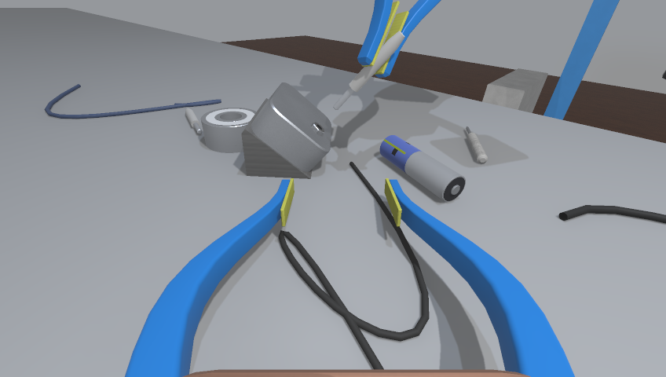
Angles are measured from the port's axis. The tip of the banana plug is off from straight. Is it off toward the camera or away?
away
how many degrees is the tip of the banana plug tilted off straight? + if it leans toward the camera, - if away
-9°
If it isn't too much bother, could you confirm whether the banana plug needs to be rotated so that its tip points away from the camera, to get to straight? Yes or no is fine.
No
